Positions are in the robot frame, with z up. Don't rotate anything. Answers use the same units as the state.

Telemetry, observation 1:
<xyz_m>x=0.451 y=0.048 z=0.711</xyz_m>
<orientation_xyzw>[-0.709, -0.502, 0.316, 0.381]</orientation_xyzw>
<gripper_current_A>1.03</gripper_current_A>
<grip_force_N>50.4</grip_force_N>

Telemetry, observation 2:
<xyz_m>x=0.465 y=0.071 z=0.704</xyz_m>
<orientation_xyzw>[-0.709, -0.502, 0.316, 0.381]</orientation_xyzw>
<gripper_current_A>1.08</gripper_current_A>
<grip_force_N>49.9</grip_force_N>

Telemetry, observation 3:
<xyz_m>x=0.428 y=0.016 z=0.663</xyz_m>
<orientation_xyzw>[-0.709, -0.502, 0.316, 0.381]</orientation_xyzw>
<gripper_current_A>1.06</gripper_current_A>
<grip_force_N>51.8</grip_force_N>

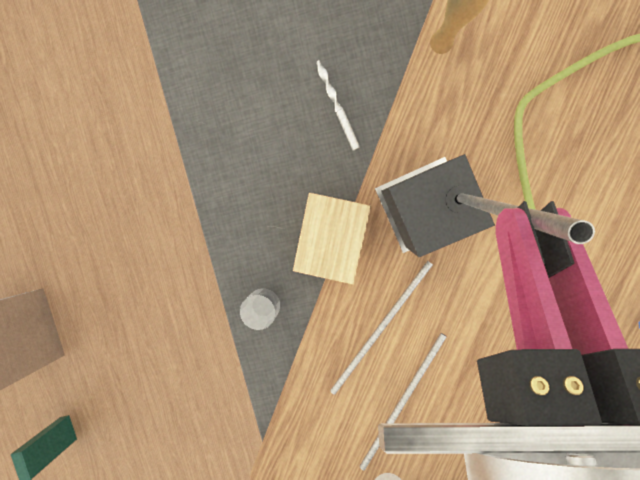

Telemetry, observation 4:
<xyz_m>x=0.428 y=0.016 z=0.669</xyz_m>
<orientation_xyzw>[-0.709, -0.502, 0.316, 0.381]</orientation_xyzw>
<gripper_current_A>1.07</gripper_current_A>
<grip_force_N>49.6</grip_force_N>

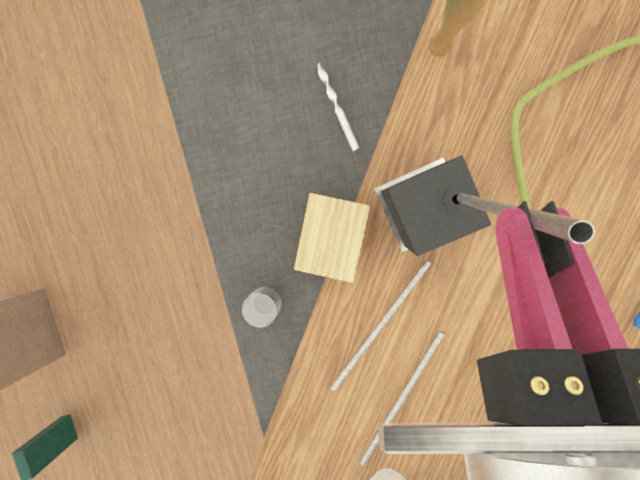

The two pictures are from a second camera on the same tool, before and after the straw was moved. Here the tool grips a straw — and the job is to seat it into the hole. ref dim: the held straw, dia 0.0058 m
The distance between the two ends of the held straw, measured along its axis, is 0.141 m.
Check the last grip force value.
49.6 N
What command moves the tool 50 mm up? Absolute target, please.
x=0.428 y=0.016 z=0.719
